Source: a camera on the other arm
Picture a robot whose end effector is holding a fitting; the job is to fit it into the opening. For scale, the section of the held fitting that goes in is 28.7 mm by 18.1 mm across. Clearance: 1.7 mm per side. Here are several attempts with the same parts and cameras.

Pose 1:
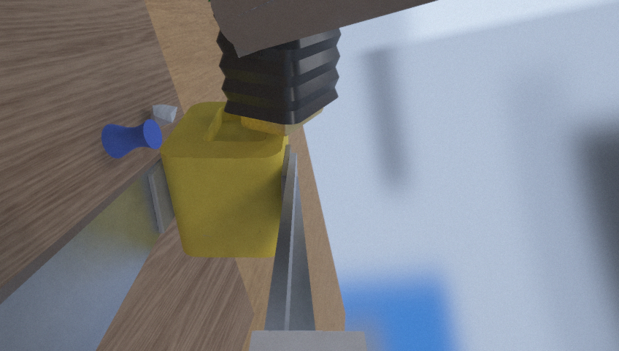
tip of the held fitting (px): (284, 119)
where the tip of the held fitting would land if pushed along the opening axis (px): (285, 130)
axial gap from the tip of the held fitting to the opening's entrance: 4.5 mm

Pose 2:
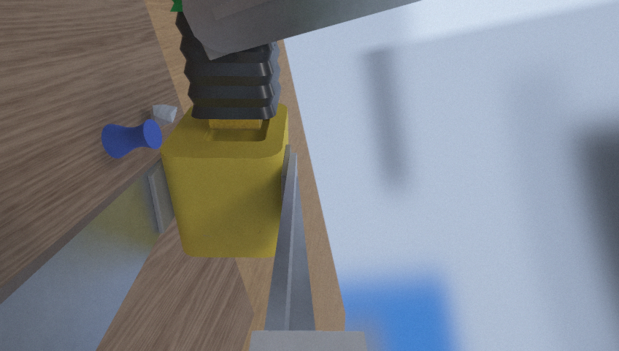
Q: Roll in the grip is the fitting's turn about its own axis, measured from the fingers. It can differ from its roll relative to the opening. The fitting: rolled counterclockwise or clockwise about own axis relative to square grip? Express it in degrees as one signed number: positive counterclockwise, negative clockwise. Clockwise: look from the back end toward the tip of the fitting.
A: 2.3
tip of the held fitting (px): (241, 115)
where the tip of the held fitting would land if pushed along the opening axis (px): (242, 120)
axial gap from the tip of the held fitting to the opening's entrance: 2.4 mm
